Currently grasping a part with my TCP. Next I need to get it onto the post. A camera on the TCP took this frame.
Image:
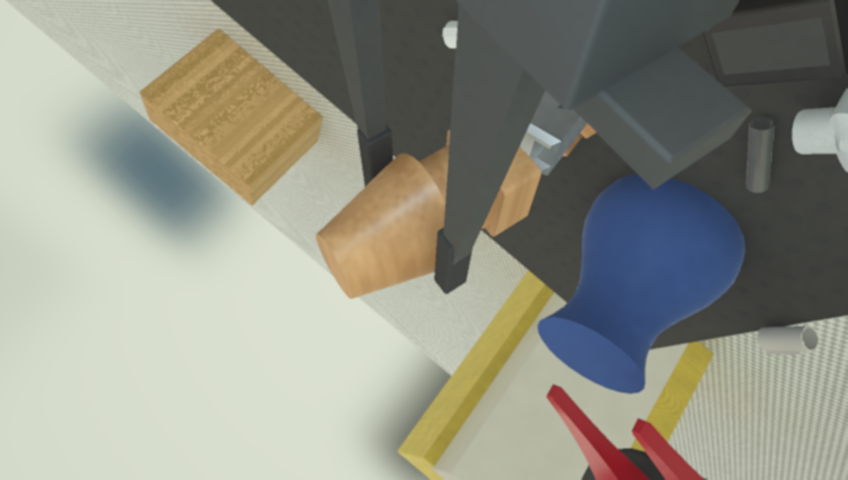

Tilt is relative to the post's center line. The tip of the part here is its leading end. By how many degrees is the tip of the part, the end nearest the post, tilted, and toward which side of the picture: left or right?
18.3° to the right
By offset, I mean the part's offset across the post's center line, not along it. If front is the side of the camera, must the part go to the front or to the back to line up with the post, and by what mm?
To the back, 6 mm.
